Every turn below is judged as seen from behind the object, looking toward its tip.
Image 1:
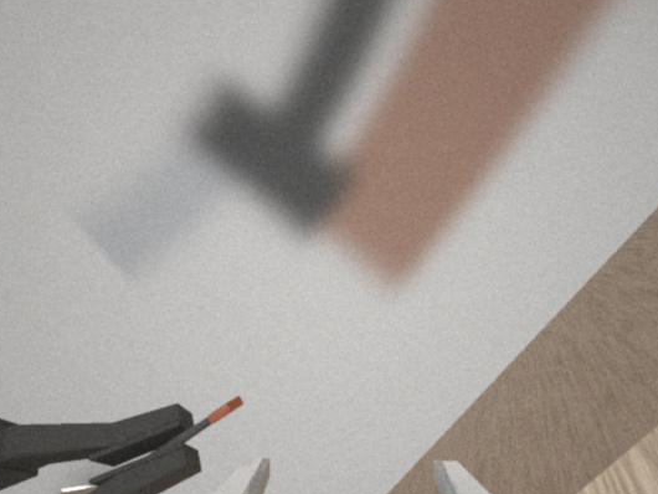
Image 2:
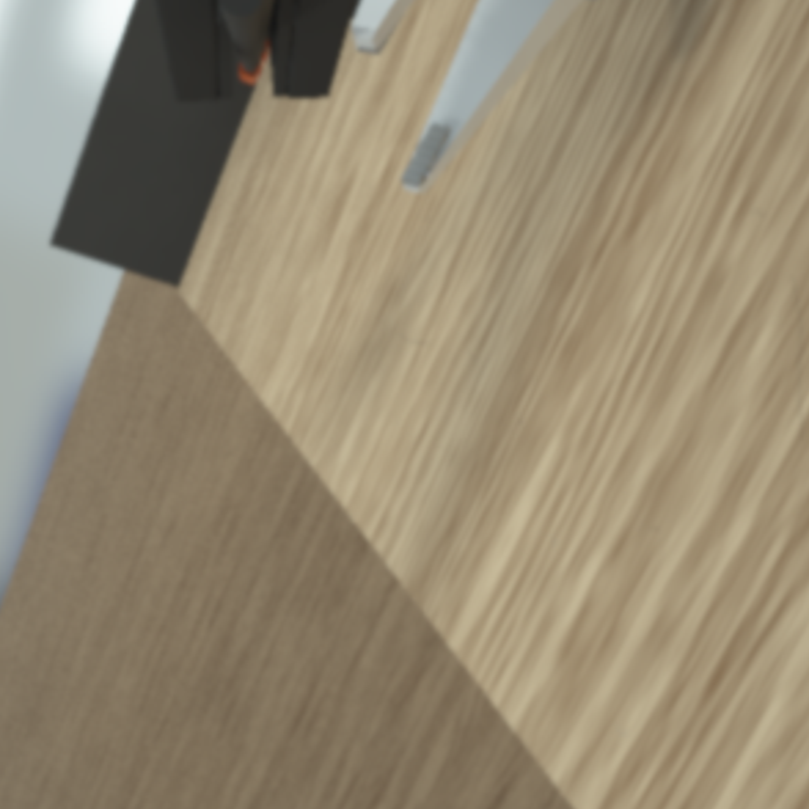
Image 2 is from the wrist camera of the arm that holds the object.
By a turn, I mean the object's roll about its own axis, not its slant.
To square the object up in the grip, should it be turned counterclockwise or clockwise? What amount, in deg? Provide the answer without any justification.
23 deg counterclockwise
